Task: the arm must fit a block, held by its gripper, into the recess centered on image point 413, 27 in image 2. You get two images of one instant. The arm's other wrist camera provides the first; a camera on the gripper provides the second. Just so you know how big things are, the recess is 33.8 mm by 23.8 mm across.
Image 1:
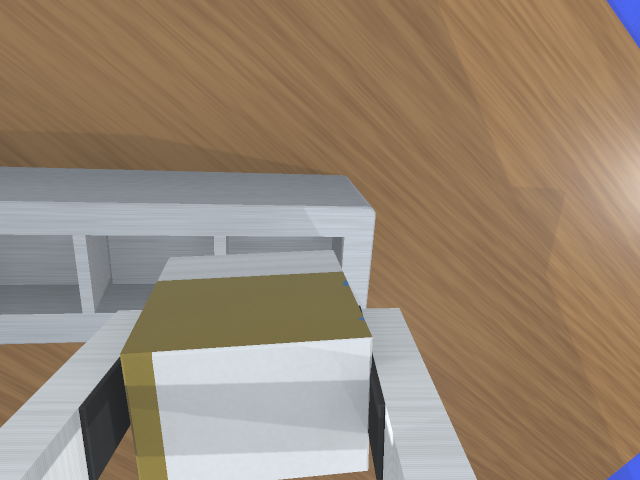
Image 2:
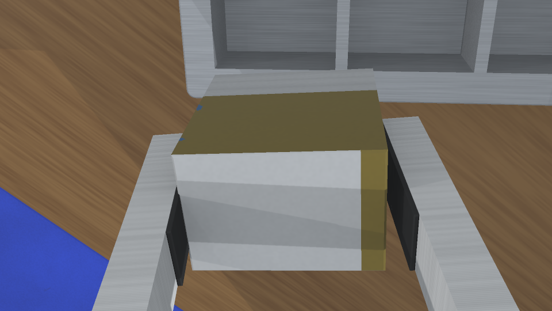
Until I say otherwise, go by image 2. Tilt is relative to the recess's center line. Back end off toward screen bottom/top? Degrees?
Toward screen bottom, 3°

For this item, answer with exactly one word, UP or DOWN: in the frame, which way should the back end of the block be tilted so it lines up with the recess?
UP

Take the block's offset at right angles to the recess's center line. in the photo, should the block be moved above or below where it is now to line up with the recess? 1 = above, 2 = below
1

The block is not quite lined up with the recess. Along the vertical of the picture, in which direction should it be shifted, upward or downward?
Upward

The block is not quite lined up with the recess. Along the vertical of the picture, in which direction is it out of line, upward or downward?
Downward

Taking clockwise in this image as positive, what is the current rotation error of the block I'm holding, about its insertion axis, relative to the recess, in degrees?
-3°

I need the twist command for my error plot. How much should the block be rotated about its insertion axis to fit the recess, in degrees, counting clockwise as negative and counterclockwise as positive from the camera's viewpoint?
-3°

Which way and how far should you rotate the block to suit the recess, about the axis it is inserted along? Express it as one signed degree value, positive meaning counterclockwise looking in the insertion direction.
-3°

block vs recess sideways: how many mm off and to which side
28.0 mm, left
